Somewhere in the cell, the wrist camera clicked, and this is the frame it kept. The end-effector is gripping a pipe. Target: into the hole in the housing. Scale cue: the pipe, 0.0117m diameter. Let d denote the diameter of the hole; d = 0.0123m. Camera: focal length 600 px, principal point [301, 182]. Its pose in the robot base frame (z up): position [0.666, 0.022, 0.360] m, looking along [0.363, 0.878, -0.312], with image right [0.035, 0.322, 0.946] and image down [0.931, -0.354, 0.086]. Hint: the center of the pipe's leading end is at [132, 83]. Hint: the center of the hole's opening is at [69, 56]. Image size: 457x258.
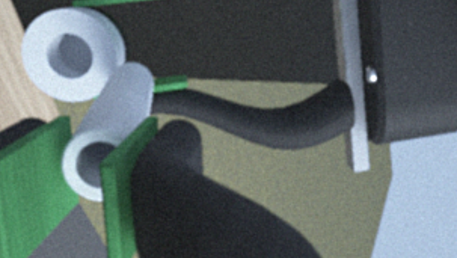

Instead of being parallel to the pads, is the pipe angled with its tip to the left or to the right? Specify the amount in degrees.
10° left
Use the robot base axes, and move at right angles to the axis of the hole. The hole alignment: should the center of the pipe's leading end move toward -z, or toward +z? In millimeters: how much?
14.4 mm -z
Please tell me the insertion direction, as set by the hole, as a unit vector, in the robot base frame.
[0.05, 0.90, -0.43]
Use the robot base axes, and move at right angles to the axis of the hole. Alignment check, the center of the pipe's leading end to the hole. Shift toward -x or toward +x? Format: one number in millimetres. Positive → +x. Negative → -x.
-8.2
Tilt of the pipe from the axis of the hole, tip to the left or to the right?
Left
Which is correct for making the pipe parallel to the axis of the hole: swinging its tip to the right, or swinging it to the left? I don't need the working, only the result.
Right
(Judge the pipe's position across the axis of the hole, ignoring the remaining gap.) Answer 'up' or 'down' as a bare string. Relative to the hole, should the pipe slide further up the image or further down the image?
up
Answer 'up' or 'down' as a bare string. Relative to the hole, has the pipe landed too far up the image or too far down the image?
down
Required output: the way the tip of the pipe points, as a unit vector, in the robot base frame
[0.04, 0.86, -0.51]
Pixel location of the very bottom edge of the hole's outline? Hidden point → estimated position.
[72, 78]
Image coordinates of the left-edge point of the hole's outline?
[46, 56]
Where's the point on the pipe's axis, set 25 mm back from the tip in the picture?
[126, 99]
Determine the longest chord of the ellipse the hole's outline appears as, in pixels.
48
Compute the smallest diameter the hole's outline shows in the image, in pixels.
43
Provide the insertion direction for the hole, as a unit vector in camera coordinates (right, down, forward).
[-0.12, -0.31, 0.94]
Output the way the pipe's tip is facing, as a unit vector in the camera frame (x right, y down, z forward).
[-0.21, -0.31, 0.93]
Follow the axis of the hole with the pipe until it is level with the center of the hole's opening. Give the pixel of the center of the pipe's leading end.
[132, 83]
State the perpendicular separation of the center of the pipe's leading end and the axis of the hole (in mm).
17.8
